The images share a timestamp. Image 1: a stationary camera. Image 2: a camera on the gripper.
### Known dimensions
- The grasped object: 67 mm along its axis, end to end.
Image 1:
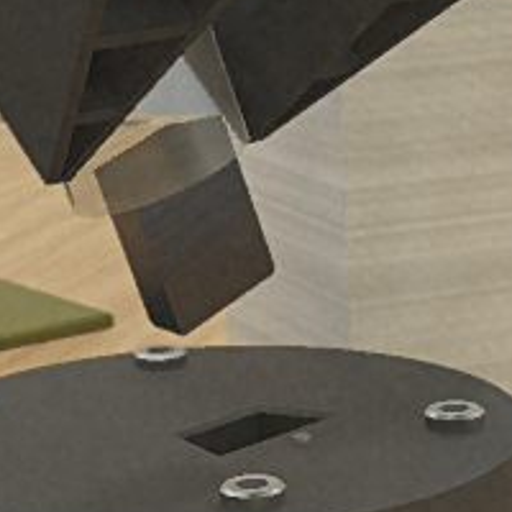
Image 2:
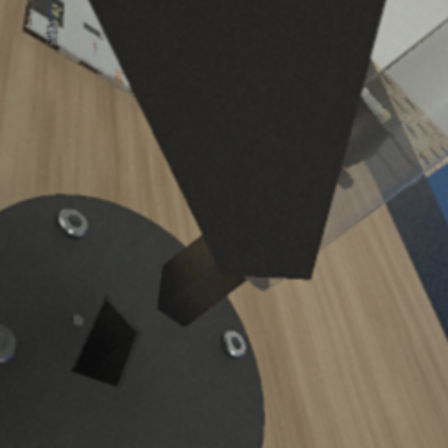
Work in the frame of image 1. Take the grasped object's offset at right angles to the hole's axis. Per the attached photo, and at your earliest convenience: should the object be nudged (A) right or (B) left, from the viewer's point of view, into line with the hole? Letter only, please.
A
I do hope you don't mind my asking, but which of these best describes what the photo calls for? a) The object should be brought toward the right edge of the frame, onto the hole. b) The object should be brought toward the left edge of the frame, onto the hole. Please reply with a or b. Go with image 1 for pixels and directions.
a
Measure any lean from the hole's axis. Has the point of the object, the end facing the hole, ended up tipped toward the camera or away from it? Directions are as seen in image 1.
Away from it
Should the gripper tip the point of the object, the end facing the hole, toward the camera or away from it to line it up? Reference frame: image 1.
Toward the camera
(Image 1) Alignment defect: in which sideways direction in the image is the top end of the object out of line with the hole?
Left
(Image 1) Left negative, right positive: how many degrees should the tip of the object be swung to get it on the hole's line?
-16.0°
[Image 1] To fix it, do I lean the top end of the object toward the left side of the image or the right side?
Right side
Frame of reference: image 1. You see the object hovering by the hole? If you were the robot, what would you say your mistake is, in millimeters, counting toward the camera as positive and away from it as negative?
+1.3 mm
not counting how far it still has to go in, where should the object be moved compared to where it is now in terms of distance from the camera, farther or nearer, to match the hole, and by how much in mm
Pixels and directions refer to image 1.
farther, 1.3 mm
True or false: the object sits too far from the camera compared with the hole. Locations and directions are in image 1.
False
